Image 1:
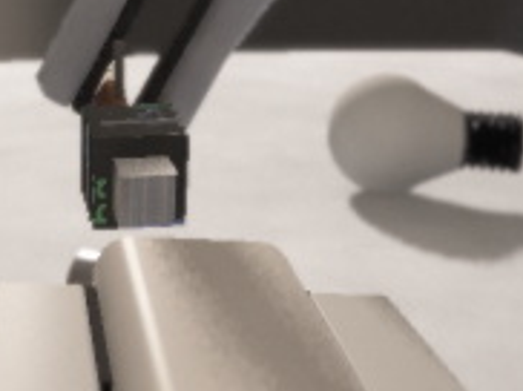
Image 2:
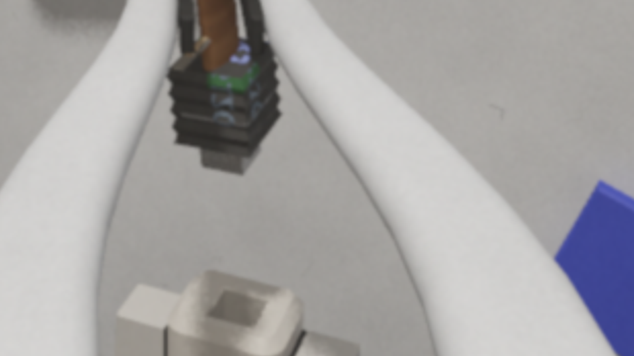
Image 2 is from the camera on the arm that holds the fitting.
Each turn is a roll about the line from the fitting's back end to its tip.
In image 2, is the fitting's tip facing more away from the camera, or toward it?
away
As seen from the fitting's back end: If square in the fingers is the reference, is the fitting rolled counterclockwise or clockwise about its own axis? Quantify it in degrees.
clockwise, 28°
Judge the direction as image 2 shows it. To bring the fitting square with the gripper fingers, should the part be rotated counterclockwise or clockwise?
counterclockwise
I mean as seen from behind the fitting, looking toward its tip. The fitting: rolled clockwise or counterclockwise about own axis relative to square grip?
clockwise
